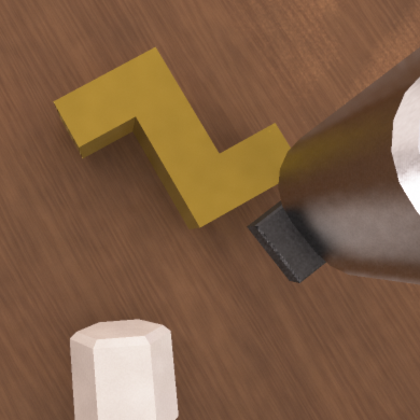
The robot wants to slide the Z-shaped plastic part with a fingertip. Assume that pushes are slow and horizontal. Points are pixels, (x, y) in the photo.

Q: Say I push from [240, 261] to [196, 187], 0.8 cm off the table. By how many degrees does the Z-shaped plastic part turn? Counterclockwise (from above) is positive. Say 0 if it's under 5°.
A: 0

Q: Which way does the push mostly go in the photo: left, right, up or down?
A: up
